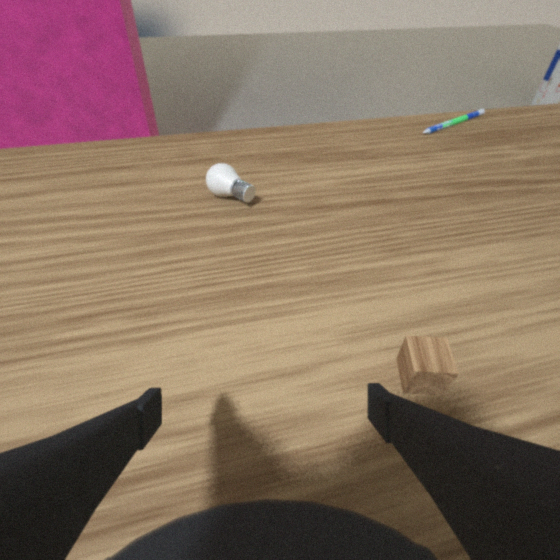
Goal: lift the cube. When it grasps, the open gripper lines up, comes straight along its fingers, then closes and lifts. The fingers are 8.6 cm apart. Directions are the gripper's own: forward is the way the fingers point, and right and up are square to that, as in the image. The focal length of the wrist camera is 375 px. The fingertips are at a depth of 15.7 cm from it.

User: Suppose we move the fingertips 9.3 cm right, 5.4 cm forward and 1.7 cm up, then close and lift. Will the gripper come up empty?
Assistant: No.

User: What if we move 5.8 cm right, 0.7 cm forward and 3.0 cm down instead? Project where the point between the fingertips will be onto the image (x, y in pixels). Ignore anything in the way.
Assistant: (398, 462)

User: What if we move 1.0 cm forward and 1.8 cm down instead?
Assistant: (266, 436)
